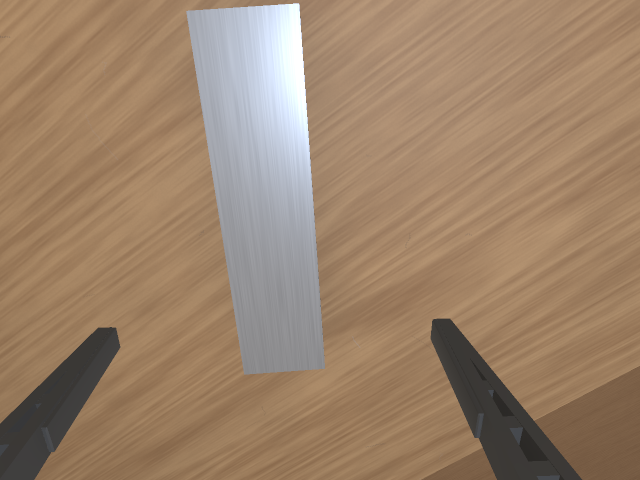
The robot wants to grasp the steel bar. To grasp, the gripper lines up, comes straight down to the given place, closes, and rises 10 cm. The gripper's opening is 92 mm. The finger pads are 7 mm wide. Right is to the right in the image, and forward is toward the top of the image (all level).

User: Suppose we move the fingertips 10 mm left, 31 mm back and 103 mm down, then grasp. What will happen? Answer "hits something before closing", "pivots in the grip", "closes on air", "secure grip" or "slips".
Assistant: pivots in the grip

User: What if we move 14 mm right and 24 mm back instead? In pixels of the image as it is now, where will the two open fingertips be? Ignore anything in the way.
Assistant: (176, 400) and (467, 391)

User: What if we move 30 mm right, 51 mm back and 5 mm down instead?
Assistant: (237, 450) and (497, 441)

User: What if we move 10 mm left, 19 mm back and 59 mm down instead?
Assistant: (155, 294) and (367, 288)
